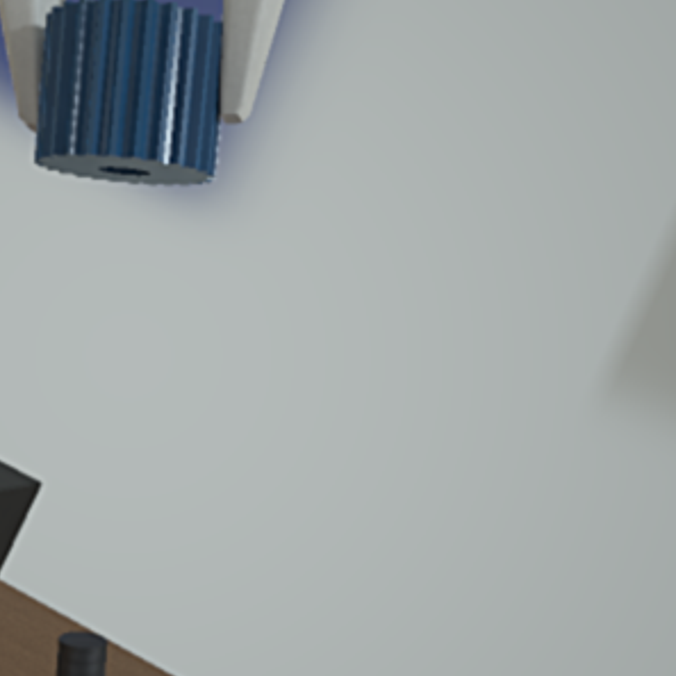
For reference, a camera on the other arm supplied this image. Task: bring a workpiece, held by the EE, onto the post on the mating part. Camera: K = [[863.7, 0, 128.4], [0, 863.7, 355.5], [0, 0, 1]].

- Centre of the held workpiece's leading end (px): (124, 171)
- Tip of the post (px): (83, 639)
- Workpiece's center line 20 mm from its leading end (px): (136, 35)
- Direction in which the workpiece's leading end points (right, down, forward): [-0.09, 0.99, 0.07]
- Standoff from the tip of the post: 70.1 mm
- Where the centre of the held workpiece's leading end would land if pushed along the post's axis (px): (90, 637)
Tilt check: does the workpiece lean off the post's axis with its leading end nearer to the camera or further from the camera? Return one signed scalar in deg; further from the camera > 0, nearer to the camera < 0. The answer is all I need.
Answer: 4.3
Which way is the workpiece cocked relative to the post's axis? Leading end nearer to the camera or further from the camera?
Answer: Further
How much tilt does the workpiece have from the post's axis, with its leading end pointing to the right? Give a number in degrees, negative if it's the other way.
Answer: -1.0
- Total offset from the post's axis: 1.4 mm
